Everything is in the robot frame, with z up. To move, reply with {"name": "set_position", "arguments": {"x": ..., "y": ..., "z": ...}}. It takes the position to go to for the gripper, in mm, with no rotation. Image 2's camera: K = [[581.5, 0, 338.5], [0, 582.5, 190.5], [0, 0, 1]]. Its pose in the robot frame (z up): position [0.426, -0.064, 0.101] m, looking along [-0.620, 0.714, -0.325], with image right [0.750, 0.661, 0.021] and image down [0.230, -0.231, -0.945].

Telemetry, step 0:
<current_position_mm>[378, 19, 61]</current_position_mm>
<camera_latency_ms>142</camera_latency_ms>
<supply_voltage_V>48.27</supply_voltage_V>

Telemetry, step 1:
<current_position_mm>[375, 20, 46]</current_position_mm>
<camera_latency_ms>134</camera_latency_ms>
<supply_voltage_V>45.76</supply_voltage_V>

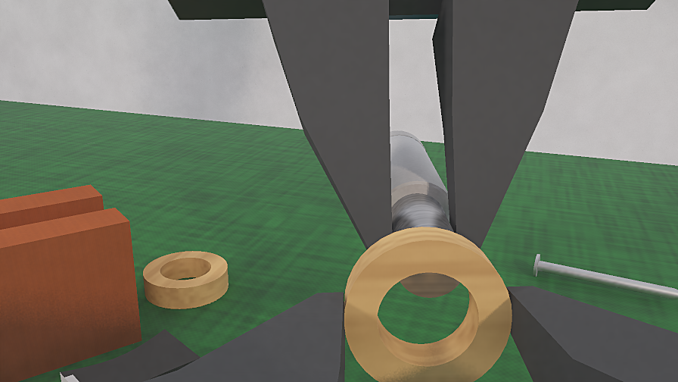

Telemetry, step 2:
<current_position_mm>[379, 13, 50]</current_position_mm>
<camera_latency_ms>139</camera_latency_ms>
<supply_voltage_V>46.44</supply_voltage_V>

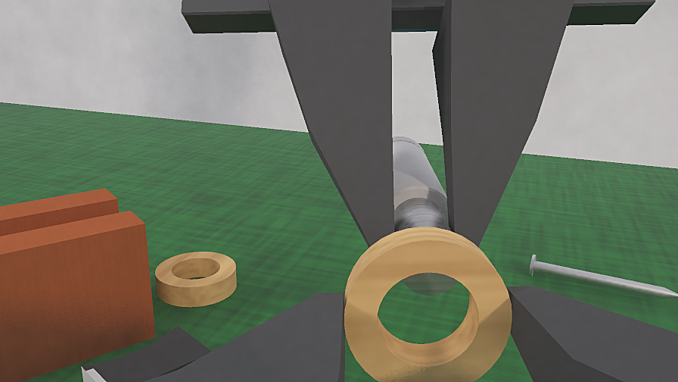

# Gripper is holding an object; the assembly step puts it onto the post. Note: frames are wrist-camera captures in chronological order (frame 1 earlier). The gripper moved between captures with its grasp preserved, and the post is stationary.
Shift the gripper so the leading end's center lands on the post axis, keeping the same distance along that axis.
{"name": "set_position", "arguments": {"x": 382, "y": 16, "z": 48}}
